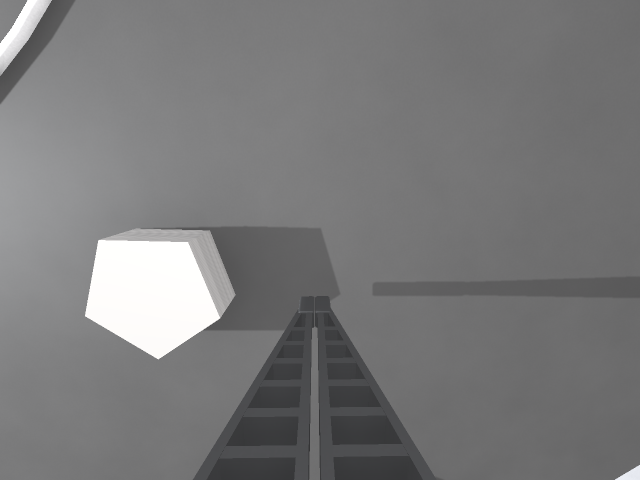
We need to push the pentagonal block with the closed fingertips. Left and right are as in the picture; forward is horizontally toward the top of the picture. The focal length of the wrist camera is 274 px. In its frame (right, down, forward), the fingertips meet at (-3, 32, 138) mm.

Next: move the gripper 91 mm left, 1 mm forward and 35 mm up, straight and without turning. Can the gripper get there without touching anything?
Yes

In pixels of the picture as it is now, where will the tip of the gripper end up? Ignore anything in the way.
(71, 345)

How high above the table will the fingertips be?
52 mm

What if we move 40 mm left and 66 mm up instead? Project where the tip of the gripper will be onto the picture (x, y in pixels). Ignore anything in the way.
(165, 417)

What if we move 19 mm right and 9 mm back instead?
(352, 318)

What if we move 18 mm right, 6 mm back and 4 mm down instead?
(349, 311)
